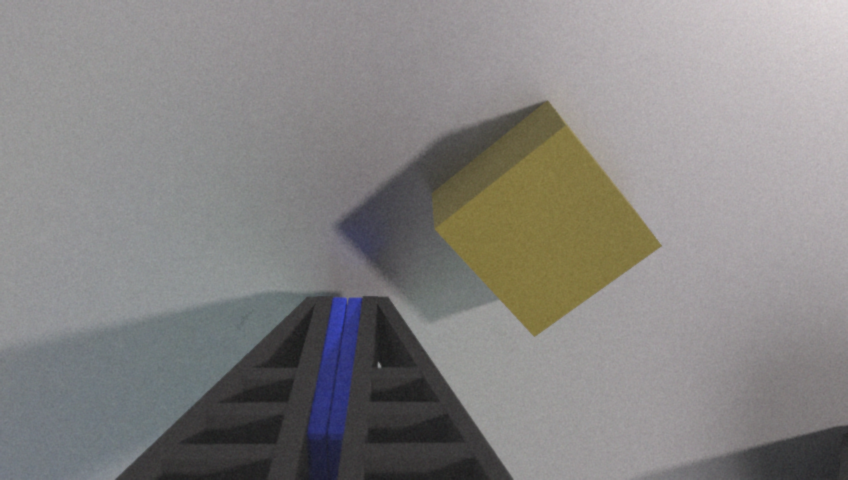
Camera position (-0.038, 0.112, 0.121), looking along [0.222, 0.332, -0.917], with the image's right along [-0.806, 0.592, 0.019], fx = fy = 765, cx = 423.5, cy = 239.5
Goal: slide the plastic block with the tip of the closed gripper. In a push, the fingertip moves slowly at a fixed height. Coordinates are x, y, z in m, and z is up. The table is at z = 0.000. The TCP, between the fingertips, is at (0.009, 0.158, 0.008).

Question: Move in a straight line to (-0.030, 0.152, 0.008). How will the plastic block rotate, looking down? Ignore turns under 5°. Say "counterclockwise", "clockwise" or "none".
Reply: clockwise

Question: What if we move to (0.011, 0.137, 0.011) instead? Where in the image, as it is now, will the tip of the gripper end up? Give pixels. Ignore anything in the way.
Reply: (254, 250)
